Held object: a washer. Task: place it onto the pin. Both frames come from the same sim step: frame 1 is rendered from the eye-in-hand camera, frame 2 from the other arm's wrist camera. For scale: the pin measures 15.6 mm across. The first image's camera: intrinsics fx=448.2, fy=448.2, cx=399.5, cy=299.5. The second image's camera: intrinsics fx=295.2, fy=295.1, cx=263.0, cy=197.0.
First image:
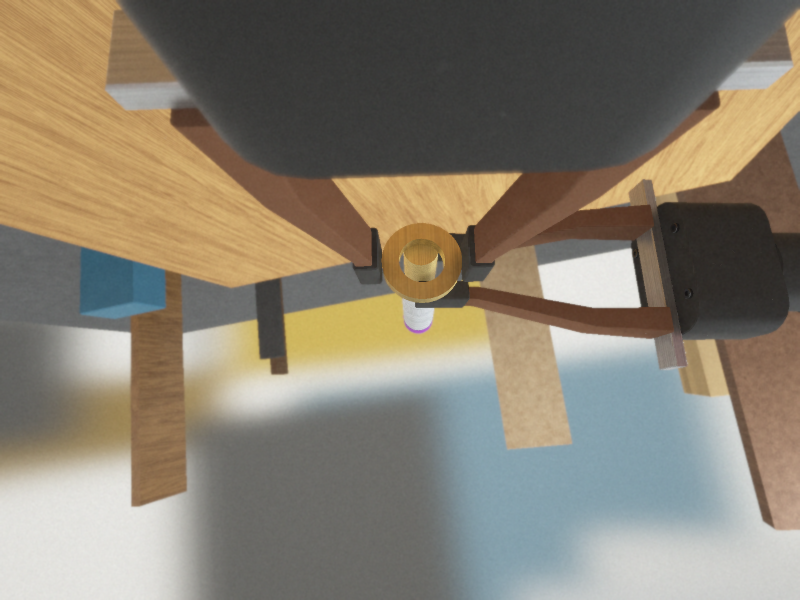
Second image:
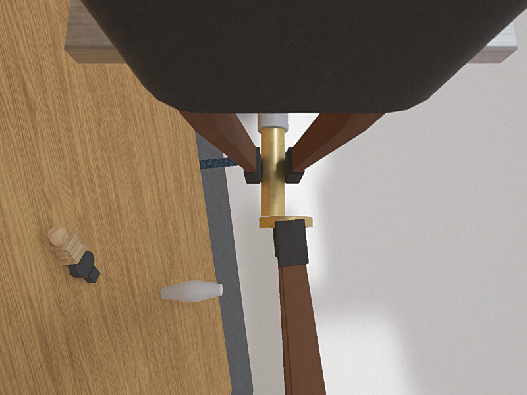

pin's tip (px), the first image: (421, 248)
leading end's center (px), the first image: (421, 265)
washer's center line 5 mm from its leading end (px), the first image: (421, 261)
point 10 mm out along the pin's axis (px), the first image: (421, 239)
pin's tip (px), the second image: (272, 216)
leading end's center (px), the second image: (285, 217)
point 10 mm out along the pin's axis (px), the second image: (273, 231)
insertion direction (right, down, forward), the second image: [0.00, -1.00, 0.08]
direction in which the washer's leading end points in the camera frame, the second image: [-0.01, -0.99, 0.12]
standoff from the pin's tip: 0.8 mm
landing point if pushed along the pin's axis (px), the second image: (285, 216)
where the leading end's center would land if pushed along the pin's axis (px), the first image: (421, 265)

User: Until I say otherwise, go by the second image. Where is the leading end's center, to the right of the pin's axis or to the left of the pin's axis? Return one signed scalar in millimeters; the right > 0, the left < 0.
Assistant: 8.1

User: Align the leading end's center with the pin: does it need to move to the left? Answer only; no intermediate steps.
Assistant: yes

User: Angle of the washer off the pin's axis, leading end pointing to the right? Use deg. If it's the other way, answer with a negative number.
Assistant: -1

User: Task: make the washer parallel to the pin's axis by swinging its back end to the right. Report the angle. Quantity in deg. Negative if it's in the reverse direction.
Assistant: -1

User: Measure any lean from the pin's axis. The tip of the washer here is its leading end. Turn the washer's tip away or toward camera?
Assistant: toward

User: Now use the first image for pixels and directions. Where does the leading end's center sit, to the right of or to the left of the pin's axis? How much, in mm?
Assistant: 0.4 mm right
